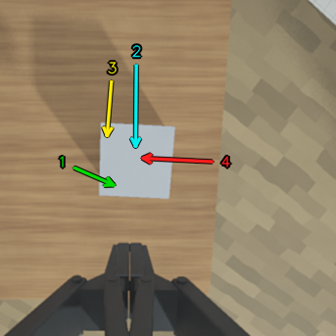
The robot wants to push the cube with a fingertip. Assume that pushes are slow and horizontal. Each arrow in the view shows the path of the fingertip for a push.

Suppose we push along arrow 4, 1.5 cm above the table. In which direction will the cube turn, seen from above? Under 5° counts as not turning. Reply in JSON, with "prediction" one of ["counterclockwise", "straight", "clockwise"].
{"prediction": "straight"}
